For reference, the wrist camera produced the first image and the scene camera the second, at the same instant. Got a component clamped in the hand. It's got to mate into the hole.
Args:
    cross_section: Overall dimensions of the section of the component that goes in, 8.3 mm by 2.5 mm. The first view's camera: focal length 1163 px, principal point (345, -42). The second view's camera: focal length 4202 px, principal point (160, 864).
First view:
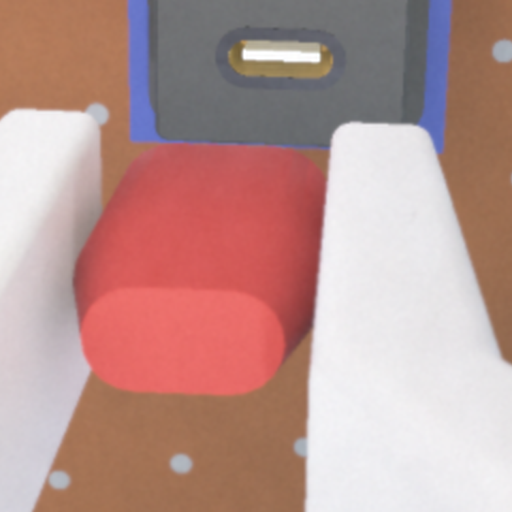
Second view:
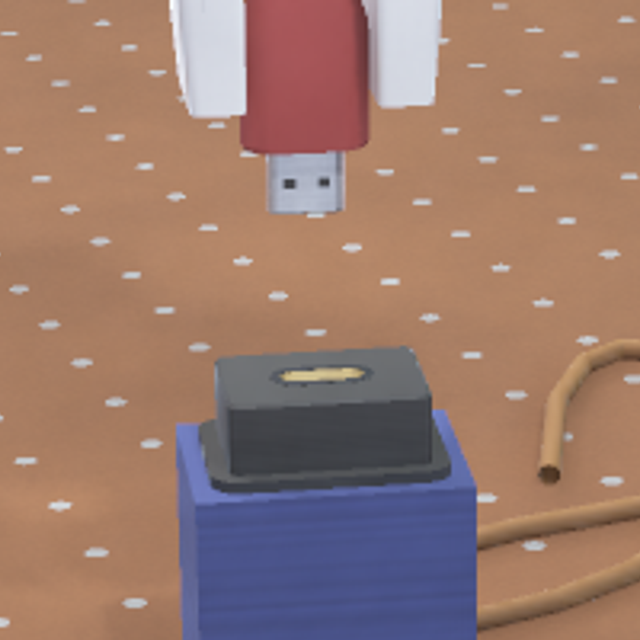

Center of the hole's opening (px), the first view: (280, 59)
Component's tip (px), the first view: (237, 160)
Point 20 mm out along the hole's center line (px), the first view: (257, 153)
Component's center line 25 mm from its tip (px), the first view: (185, 332)
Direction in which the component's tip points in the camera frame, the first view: [0.01, -0.18, 0.98]
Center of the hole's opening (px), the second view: (321, 375)
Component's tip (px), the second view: (306, 211)
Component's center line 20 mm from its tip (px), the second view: (303, 23)
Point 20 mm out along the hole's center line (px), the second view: (319, 197)
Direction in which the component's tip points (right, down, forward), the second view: [0.03, 0.93, 0.38]
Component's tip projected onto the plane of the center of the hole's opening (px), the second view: (308, 379)
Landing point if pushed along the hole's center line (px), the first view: (262, 70)

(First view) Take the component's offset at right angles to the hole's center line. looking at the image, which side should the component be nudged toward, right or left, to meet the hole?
right

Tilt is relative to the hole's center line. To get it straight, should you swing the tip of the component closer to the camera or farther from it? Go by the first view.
closer

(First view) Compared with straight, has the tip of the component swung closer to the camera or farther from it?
farther

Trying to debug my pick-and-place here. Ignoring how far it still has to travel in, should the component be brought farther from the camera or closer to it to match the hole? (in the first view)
Closer

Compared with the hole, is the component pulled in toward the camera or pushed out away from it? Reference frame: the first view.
Pushed out

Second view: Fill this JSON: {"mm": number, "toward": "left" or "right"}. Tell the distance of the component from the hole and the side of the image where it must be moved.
{"mm": 1.4, "toward": "right"}

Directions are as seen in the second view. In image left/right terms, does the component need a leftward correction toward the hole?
No
